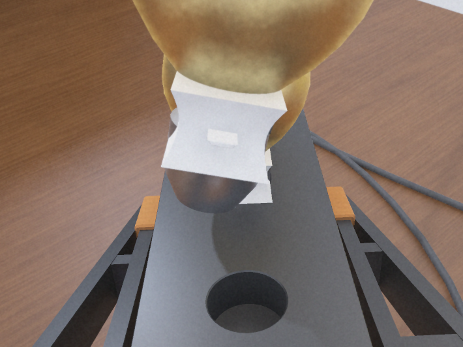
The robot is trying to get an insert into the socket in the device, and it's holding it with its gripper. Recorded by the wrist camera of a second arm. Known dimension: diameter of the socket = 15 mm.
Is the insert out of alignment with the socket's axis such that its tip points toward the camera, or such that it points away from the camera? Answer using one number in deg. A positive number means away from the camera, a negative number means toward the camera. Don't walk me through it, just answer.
-5
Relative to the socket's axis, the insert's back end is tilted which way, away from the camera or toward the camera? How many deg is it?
away, 5 degrees
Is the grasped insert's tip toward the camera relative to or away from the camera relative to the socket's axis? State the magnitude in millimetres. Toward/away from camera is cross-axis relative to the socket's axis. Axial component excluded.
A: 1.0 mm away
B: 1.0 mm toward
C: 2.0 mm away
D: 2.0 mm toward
A
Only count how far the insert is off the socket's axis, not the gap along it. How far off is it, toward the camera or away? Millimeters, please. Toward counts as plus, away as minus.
-1.0 mm
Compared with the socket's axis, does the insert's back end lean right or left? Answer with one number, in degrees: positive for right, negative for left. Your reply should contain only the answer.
+14
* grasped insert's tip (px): (207, 195)
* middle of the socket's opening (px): (246, 299)
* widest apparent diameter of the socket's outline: 80 px
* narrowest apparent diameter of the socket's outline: 60 px
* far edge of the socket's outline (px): (243, 271)
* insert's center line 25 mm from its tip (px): (236, 38)
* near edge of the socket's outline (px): (250, 331)
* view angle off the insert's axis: 60 degrees
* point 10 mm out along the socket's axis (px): (244, 260)
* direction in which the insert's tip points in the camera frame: [-0.19, 0.85, 0.49]
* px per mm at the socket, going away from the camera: 4.0
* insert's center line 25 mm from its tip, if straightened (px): (191, 40)
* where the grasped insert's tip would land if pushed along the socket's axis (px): (217, 297)
